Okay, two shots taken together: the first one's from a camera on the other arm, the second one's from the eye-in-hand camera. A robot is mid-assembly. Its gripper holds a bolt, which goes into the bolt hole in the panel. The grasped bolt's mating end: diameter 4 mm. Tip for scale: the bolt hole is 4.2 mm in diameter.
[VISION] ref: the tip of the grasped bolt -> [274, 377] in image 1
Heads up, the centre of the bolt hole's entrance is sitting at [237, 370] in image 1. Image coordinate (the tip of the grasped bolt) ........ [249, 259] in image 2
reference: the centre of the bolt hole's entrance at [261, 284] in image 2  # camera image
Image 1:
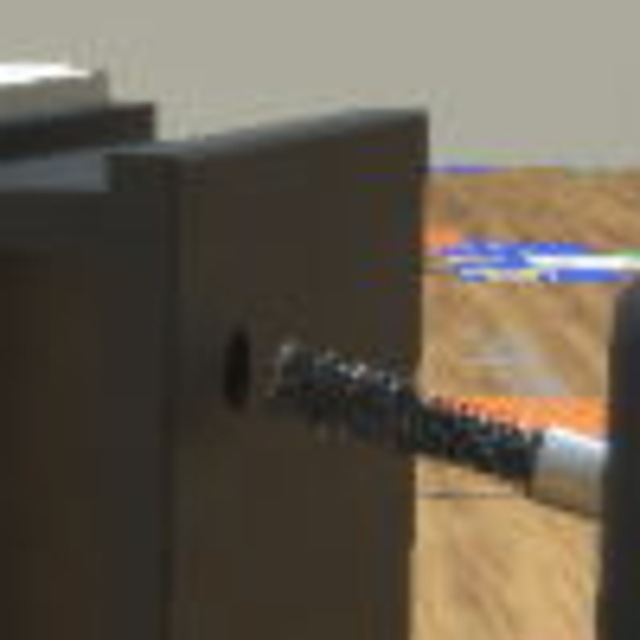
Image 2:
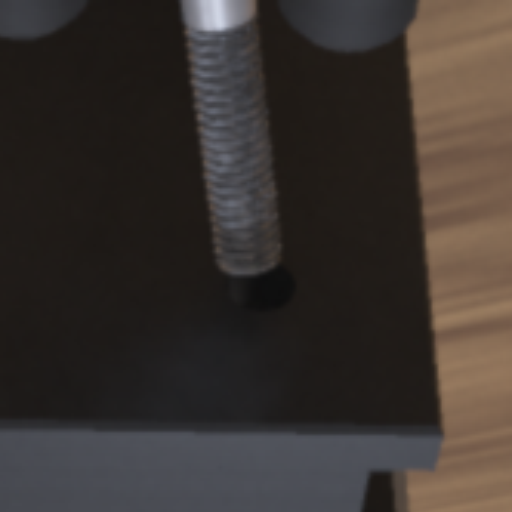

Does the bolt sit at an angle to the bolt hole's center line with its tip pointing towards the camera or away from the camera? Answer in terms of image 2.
towards
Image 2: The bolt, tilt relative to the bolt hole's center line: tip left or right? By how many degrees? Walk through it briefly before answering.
Tip at [249, 259]
10 mm back along its center line: [228, 85]
If it were straight, that would be at [261, 114]
The difference has a component of 35.9 px left
At about 18.42 px/mm, that's 35.9 / 18.42 = 1.9 mm
Its tail end leans asin(1.9 / 10) = 11° that way, so its tip points right
=> 11° right
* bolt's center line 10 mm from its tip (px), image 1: [468, 439]
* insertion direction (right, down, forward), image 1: [-0.93, -0.09, 0.35]
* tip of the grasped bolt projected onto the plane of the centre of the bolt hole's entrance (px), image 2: [247, 280]
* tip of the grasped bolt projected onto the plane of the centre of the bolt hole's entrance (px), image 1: [242, 375]
